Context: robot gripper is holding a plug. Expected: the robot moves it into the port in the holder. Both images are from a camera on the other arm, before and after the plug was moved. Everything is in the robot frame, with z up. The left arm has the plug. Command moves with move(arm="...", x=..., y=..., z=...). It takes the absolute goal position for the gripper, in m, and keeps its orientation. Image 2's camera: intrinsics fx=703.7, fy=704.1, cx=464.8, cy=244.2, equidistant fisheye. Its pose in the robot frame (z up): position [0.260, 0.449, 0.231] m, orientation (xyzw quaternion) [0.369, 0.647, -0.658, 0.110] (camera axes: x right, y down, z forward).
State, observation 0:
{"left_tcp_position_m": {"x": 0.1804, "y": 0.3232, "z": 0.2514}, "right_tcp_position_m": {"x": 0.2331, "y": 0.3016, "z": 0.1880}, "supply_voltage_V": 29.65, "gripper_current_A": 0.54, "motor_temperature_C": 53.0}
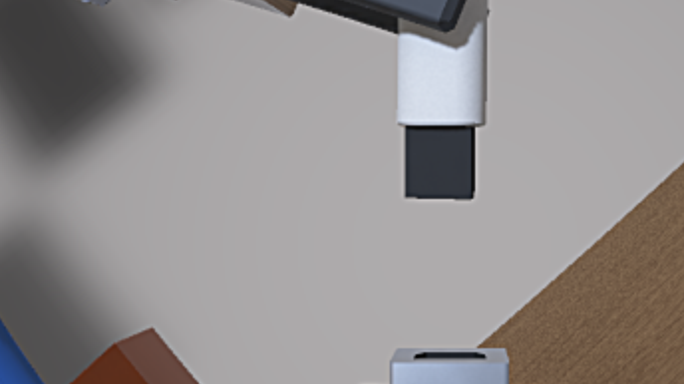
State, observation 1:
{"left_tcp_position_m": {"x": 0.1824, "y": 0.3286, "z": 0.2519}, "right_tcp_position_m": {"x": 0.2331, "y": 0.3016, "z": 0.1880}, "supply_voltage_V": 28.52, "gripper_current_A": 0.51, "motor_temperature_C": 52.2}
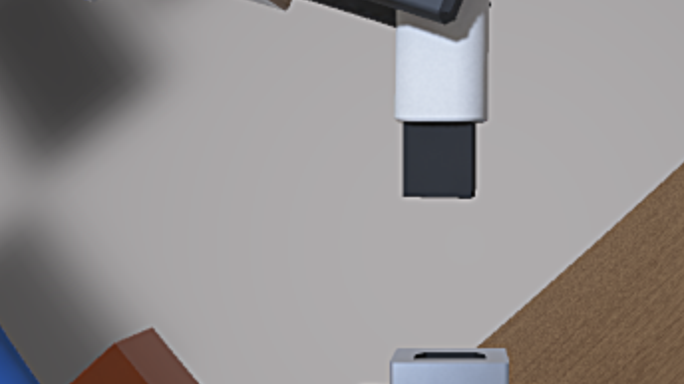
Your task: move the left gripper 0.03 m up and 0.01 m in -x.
move(arm="left", x=0.1724, y=0.3286, z=0.2819)
